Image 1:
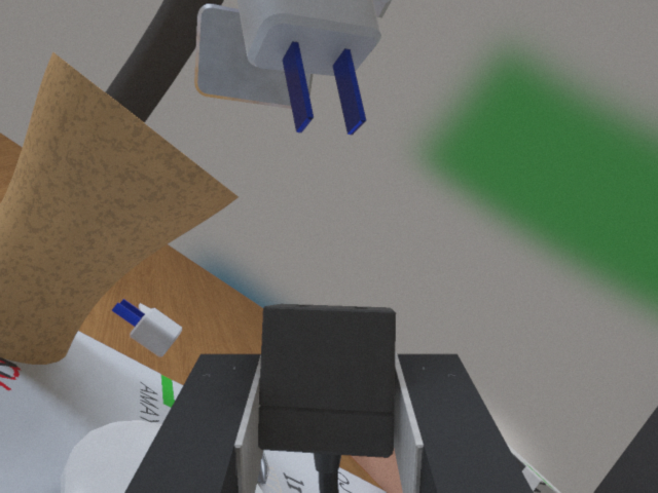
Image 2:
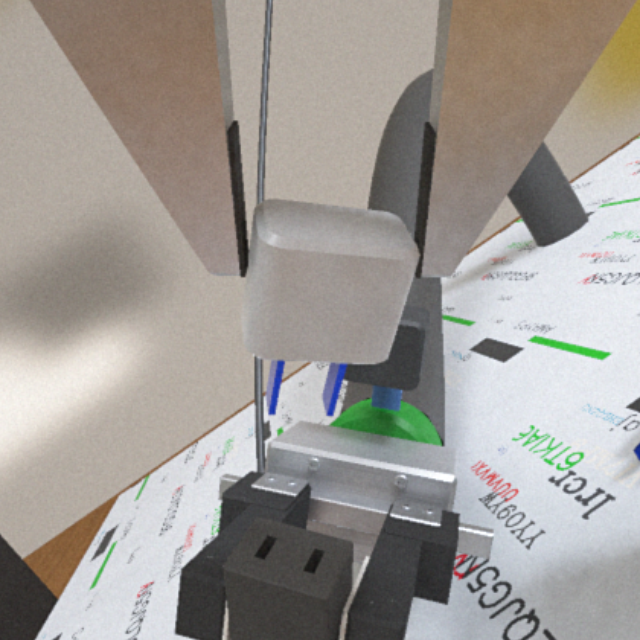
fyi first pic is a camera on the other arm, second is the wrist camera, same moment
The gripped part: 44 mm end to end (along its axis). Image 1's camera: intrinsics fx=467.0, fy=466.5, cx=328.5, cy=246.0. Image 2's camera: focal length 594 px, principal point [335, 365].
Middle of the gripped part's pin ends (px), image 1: [331, 127]
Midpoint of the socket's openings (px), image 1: [332, 306]
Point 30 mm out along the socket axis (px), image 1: [336, 172]
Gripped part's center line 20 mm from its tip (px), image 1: [314, 47]
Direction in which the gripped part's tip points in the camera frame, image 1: [0.19, 0.96, -0.21]
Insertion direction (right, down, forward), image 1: [-0.03, 1.00, -0.09]
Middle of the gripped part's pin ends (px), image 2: [298, 407]
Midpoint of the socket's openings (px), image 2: [289, 553]
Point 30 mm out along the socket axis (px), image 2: [286, 451]
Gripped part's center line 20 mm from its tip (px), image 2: [314, 332]
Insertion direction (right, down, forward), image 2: [-0.01, 0.89, 0.46]
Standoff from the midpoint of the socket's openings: 39 mm
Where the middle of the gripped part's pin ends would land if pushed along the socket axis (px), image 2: [301, 539]
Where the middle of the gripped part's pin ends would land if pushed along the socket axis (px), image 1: [326, 307]

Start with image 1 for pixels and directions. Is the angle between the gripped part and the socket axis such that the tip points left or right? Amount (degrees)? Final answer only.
Right, 12.8°

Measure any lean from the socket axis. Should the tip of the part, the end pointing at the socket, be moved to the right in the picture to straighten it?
No

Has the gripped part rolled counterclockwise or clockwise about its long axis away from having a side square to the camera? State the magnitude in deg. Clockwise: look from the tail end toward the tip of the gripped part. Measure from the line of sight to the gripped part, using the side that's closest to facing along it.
Counterclockwise, 31.6°

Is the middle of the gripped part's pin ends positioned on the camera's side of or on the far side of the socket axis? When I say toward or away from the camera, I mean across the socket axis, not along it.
Camera's side

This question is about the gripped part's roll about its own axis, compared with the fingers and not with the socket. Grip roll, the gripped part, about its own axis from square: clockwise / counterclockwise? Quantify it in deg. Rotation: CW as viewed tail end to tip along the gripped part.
Counterclockwise, 10.3°

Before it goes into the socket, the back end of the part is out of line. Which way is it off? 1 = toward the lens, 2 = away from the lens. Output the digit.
2

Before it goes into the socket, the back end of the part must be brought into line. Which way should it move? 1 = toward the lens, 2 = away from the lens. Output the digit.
1

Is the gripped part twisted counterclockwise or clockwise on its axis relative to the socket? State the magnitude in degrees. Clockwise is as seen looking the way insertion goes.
Counterclockwise, 31.3°

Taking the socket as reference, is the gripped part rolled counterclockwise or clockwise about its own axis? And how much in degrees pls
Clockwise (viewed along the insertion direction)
Counterclockwise, 31.3°

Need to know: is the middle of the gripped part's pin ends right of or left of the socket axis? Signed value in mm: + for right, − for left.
-1

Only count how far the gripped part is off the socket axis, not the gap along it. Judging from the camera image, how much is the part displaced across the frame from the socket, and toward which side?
1 mm toward the left

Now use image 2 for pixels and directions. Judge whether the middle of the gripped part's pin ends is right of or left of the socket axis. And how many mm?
Right, 3 mm

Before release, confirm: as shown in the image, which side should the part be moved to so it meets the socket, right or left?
Left
